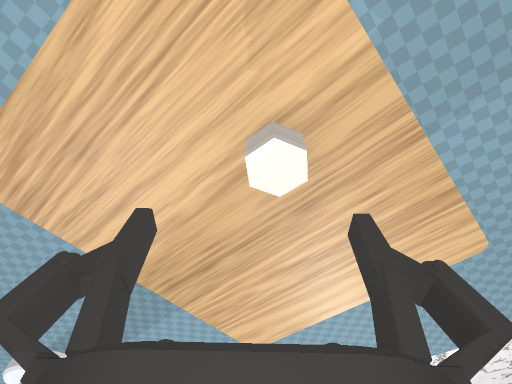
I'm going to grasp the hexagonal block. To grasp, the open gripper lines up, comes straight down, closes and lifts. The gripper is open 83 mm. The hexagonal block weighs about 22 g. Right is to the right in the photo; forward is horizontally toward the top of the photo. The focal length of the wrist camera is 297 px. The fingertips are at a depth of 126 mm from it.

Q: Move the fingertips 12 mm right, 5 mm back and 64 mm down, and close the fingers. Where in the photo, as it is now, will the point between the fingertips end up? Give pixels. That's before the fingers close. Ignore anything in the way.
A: (274, 159)

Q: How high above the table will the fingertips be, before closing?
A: 13 mm

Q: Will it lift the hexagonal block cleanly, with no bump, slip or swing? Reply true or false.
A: true

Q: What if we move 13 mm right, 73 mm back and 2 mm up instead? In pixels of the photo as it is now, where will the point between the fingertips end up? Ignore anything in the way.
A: (276, 322)

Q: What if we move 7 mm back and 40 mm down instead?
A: (254, 182)
